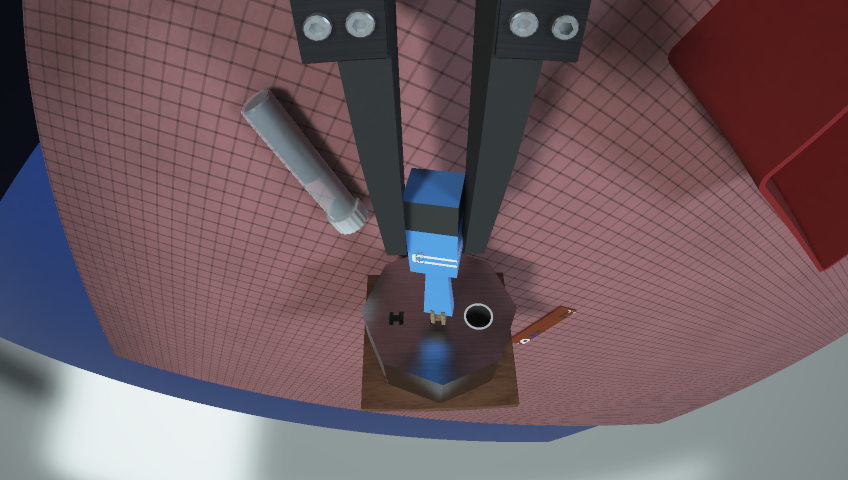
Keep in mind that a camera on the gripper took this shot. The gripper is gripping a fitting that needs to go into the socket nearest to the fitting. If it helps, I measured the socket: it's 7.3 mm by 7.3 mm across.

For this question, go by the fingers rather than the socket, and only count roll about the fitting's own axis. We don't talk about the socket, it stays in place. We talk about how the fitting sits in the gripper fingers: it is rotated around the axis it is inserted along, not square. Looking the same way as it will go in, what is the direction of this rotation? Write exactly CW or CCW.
CW
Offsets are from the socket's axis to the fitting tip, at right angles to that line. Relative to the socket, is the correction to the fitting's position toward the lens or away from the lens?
Away from the lens
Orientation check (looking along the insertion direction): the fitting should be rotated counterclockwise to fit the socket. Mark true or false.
True
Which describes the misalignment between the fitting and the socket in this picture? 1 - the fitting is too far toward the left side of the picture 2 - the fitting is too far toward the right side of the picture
2
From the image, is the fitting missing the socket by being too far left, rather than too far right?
No
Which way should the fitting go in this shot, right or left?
It should go left.
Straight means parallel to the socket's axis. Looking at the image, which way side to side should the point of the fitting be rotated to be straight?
Left
